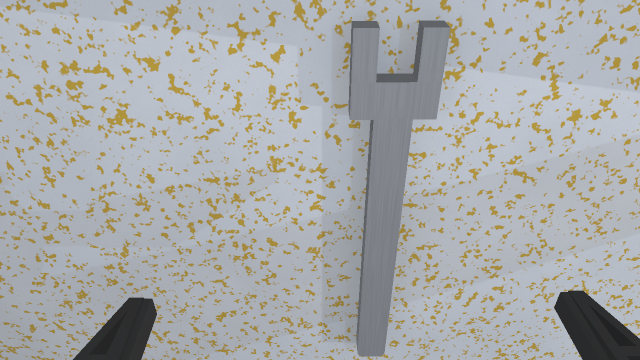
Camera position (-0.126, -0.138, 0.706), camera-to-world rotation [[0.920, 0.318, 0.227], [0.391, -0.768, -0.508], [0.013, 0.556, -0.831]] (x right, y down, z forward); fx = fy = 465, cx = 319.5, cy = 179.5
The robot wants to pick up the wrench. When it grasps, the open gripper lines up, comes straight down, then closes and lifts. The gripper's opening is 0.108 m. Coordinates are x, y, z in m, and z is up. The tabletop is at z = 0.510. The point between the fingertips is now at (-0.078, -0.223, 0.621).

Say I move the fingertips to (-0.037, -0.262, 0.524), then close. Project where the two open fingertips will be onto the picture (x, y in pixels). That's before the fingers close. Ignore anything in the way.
(276, 225) and (489, 222)

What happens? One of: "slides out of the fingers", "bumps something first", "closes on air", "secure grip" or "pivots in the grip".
closes on air
